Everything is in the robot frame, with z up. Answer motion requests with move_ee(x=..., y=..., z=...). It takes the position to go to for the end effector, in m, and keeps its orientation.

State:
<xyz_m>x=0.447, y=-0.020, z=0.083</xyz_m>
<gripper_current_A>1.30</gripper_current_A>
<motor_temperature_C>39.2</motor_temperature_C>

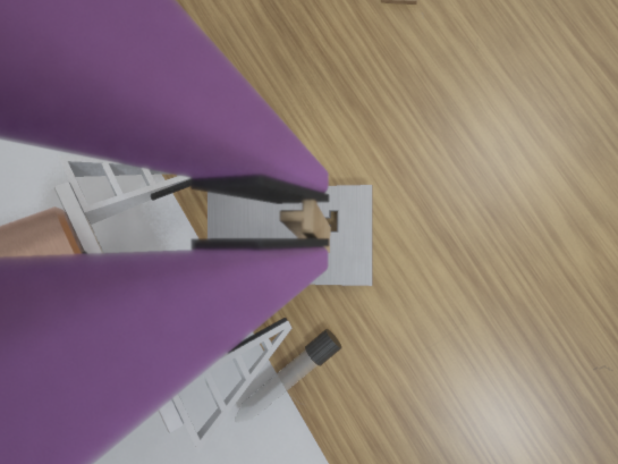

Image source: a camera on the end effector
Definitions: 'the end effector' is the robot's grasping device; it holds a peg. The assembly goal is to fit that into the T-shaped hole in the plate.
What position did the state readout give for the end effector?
x=0.447, y=-0.020, z=0.083
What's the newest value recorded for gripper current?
1.30 A
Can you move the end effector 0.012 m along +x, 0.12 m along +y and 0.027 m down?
move_ee(x=0.459, y=0.100, z=0.056)
